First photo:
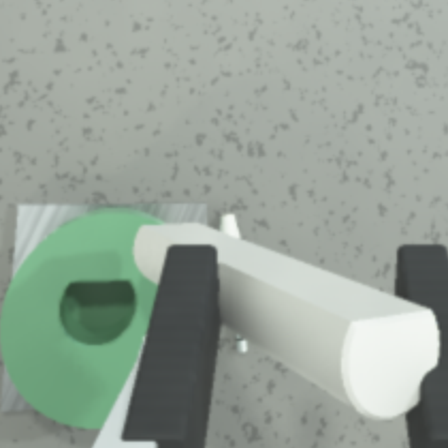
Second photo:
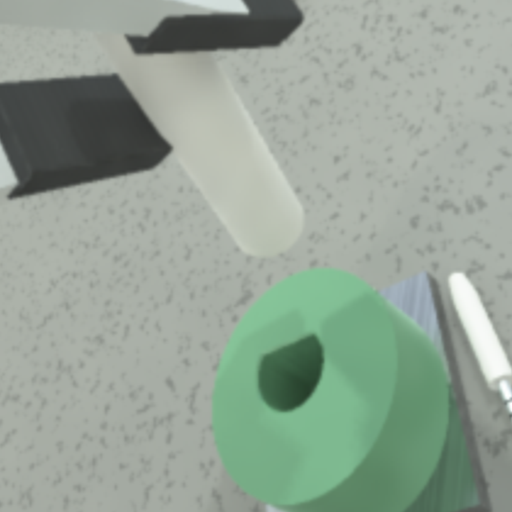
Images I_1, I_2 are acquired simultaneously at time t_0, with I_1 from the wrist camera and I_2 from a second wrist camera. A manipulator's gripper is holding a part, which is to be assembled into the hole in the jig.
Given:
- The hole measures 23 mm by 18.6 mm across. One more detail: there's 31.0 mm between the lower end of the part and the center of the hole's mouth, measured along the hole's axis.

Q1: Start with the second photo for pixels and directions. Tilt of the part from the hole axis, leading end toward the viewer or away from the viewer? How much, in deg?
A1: 15 degrees away
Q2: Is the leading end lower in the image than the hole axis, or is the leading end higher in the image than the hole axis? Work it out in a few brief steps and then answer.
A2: Leading end at (269,225), hole at (288,367)
Gap along the axis ≈ 31.0 mm
Pushed straight in, it lands at (334,275)
Its miss has a component of 101.8 px toward the top of the picture
Scale that way ≈ 3.61 px/mm
Offset = 101.8 / 3.61 = 28.2 mm
Answer: higher
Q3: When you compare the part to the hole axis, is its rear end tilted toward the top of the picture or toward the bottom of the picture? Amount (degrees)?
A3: 11 degrees up
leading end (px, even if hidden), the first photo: (167,244)
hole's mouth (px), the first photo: (98,306)
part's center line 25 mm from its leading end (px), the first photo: (203,262)
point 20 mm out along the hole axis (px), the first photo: (95,320)
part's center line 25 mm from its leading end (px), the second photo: (237,174)
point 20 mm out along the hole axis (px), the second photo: (243,338)
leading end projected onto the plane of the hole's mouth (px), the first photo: (162,233)
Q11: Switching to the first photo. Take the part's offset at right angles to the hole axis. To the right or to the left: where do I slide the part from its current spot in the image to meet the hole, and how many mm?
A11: To the left, 18.9 mm
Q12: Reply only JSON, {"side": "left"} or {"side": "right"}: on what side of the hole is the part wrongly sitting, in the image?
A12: {"side": "right"}
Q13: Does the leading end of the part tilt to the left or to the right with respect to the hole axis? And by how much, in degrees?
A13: 18 degrees left
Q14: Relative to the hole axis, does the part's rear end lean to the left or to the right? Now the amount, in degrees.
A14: 18 degrees right
